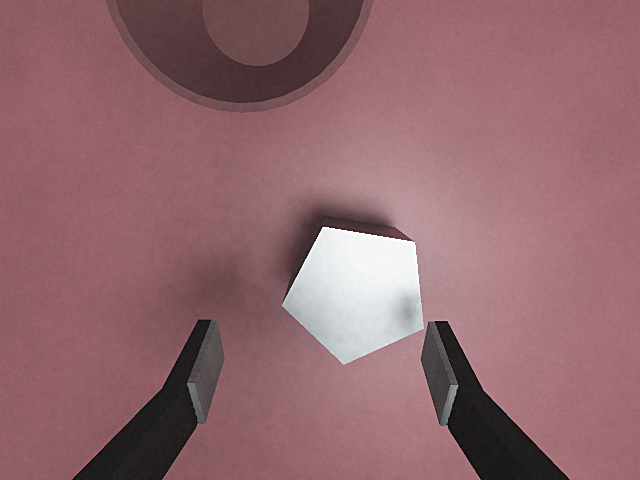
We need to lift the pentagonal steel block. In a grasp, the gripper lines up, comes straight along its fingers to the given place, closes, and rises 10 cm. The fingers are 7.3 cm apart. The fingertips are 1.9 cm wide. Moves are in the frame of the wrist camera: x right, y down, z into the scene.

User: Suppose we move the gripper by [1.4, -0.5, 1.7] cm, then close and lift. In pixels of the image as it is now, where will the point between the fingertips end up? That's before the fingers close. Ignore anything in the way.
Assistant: [357, 315]

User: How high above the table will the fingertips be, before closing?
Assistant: 4.3 cm

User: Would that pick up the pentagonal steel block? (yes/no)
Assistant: no
